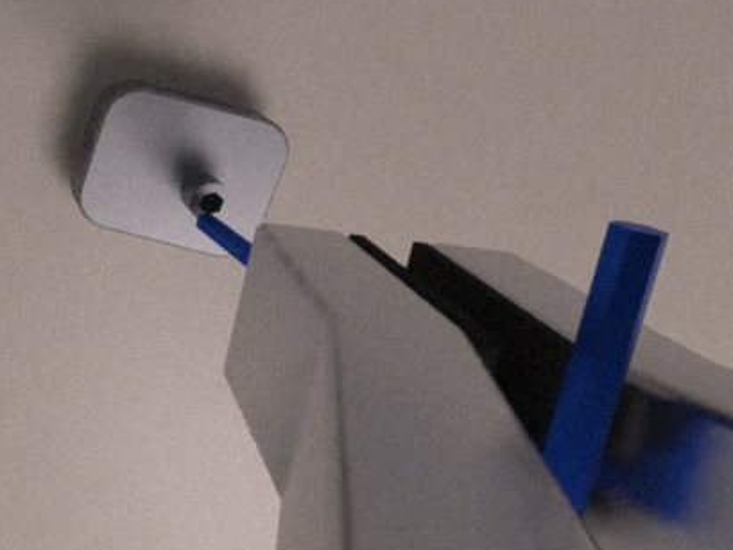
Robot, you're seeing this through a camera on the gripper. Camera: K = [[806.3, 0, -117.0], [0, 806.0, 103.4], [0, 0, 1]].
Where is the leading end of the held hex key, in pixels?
(205,221)

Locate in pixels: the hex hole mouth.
(211,203)

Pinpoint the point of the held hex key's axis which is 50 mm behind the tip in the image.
(452,410)

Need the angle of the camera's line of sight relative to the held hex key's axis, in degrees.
31°

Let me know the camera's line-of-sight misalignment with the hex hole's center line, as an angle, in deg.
27°

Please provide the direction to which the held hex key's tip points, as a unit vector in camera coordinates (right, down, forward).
[-0.05, -0.20, 0.98]

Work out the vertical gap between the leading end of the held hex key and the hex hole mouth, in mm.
2 mm

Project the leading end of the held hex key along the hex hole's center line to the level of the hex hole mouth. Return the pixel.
(201,217)

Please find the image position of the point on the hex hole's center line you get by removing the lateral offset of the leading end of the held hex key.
(215,207)

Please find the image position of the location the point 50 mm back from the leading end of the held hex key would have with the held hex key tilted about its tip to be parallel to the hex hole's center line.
(383,425)

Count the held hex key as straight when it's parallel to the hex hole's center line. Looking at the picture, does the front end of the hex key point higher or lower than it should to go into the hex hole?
lower

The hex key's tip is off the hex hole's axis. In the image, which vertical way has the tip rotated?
Down

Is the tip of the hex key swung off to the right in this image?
No.

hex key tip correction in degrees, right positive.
7

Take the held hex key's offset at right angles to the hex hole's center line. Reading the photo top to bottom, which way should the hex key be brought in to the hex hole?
Toward the top

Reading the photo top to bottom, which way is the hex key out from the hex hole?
Toward the bottom

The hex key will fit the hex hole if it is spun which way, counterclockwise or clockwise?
clockwise

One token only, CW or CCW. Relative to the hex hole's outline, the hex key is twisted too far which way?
CCW

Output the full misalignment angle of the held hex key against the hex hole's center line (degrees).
7°
